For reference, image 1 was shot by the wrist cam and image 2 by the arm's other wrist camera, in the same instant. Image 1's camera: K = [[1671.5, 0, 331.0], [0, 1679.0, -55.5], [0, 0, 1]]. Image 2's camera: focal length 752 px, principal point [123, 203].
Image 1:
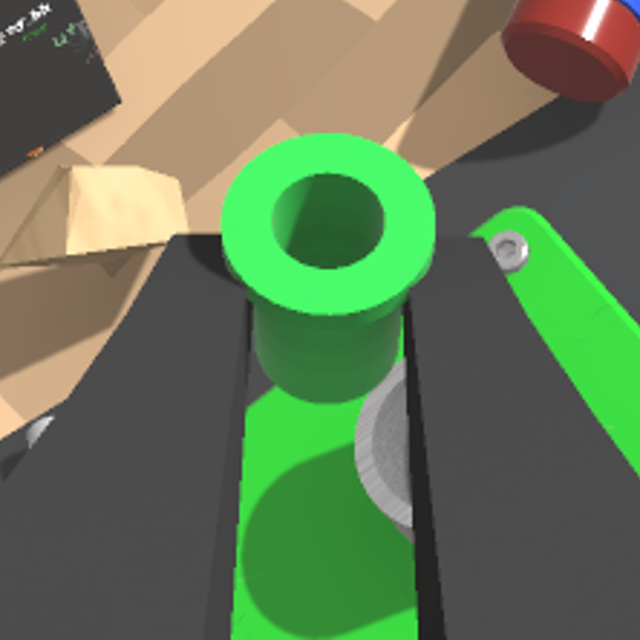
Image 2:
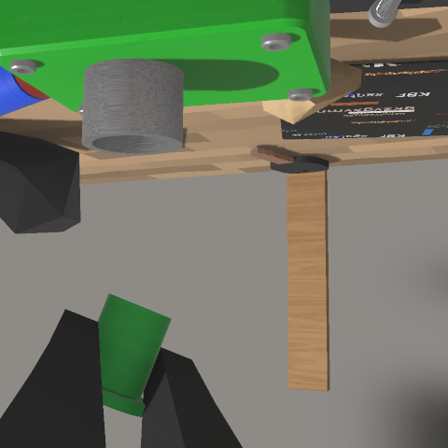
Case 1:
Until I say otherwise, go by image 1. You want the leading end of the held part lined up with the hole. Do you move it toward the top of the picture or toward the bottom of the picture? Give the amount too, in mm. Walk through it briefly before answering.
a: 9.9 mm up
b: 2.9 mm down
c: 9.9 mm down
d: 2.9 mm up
Leading end at [327, 337], hole at [445, 434]
Gap along the axis ≈ 28.4 mm
Pushed straight in, it lands at [431, 466]
Its miss has a component of 30.8 px toward the bottom of the picture
Scale that way ≈ 10.57 px/mm
Offset = 30.8 / 10.57 = 2.9 mm
Final answer: d
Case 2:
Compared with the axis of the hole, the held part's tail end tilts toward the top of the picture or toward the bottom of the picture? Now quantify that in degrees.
up, 5°
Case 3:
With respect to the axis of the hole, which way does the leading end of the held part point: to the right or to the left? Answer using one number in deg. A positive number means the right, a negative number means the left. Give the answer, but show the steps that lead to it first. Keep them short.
Leading end at [327, 337]
10 mm back along its center line: [327, 268]
If it were straight, that would be at [282, 282]
The difference has a component of 43.3 px to the right
At about 12.7 px/mm, that's 43.3 / 12.7 = 3.4 mm
Its tail end leans asin(3.4 / 10) = 20° that way, so its leading end points to the left
Final answer: -20
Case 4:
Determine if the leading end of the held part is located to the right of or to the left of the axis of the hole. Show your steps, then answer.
Leading end at [327, 337], hole at [445, 434]
Gap along the axis ≈ 28.4 mm
Pushed straight in, it lands at [431, 466]
Its miss has a component of 15.2 px to the left
Scale that way ≈ 10.49 px/mm
Offset = 15.2 / 10.49 = 1.4 mm
Final answer: left
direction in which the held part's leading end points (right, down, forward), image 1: [-0.01, 0.69, 0.73]
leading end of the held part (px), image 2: [140, 306]
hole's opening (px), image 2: [132, 144]
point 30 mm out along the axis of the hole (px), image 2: [128, 314]
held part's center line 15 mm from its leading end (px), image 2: [106, 390]
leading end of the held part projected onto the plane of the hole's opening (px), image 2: [143, 141]
